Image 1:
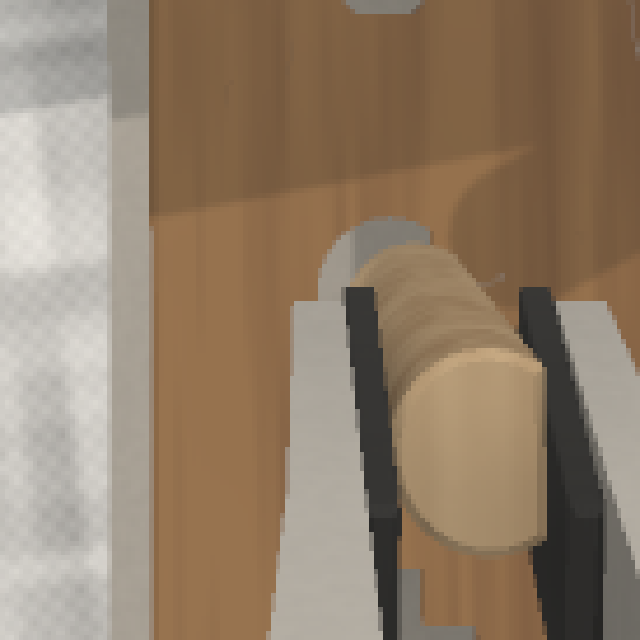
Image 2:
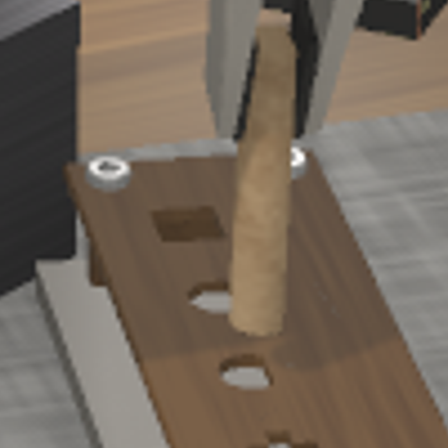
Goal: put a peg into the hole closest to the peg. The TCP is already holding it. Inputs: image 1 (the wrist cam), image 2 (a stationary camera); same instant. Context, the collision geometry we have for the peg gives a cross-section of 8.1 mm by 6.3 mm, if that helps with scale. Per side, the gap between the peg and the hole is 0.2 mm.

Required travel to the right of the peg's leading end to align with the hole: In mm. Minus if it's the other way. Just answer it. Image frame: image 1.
-0.9
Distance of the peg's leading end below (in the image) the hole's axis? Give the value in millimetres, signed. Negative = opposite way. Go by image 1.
+0.4
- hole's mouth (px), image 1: [390, 293]
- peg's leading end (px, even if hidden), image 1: [414, 317]
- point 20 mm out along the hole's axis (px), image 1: [415, 342]
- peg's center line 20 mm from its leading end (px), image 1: [445, 372]
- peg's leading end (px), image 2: [259, 322]
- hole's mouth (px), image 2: [250, 371]
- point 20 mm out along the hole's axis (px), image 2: [256, 238]
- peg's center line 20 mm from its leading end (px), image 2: [266, 186]
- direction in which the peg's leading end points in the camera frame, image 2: [-0.08, 0.78, 0.62]
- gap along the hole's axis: 7.6 mm
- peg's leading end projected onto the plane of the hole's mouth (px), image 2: [257, 372]
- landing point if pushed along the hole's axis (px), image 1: [405, 299]
